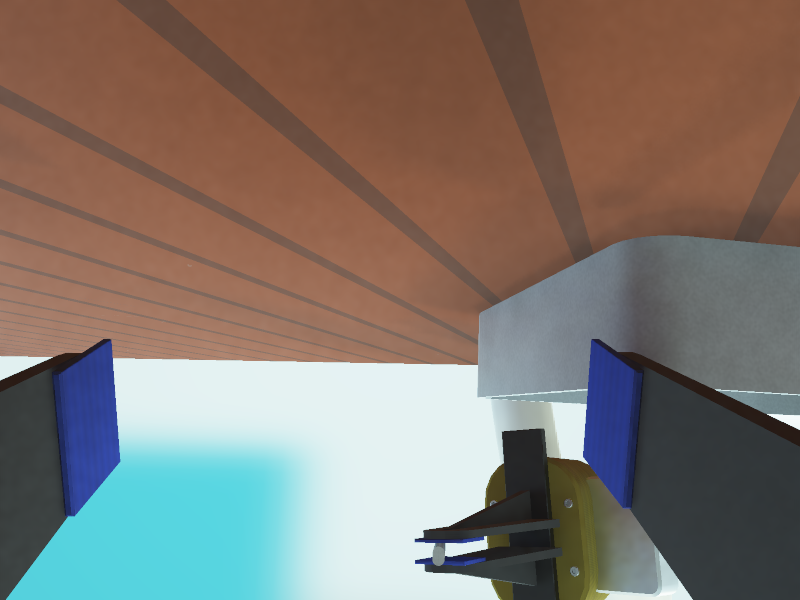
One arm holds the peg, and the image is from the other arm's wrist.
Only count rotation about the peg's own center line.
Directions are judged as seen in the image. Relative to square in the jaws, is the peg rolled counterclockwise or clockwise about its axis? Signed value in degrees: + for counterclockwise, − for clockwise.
-4.7
